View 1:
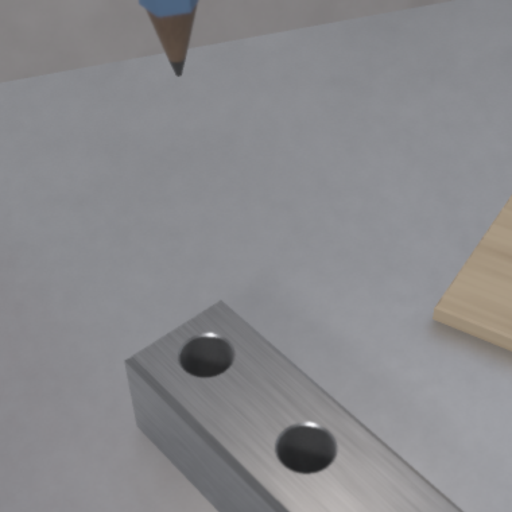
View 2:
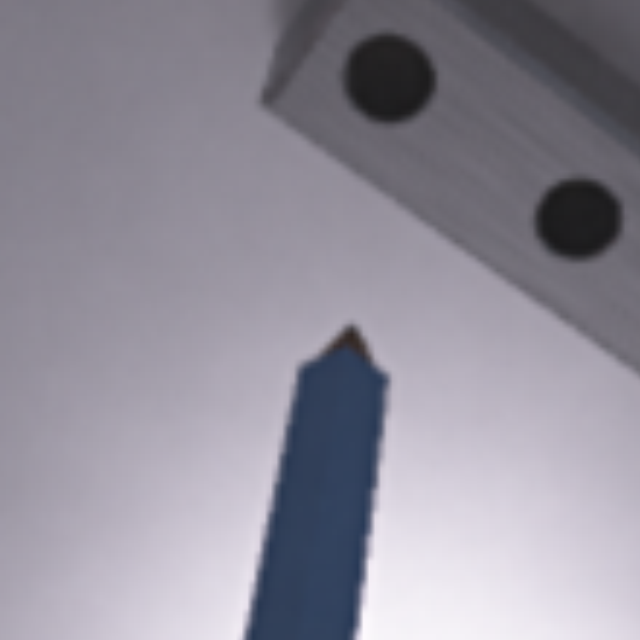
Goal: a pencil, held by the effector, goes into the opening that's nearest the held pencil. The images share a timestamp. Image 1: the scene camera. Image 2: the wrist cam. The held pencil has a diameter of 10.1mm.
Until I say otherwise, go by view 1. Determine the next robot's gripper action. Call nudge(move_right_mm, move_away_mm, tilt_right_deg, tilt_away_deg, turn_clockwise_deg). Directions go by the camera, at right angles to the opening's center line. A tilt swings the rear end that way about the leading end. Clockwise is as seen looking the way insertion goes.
nudge(0.1, 0.2, 0, 0, 0)
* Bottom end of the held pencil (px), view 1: [178, 74]
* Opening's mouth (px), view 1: [206, 355]
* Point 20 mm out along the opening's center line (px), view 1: [200, 292]
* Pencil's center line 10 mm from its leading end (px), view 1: [173, 21]
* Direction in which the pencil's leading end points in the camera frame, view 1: [0.07, 0.64, 0.77]
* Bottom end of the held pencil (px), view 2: [352, 328]
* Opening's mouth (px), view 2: [388, 80]
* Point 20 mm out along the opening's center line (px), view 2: [380, 135]
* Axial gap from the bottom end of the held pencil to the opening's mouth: 73.0 mm
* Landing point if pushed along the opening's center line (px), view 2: [388, 82]
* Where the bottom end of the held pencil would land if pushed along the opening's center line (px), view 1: [206, 356]
